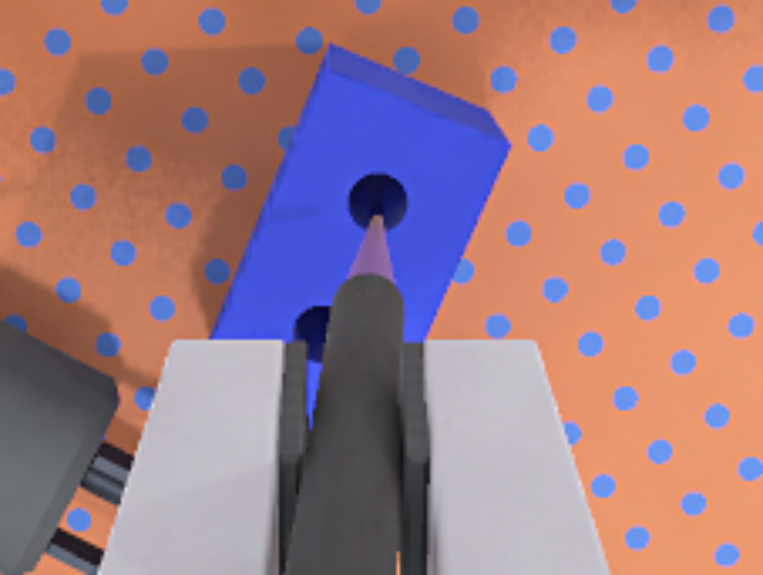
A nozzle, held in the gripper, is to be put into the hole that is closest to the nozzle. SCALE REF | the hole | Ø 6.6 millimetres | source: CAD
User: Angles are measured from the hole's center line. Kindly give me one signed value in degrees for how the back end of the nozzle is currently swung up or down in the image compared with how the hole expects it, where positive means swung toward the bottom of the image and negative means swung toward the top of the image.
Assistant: +3°

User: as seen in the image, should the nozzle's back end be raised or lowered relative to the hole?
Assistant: it should be raised.

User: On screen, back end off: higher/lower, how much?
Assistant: Lower, 3°

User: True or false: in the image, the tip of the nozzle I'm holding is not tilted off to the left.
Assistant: True
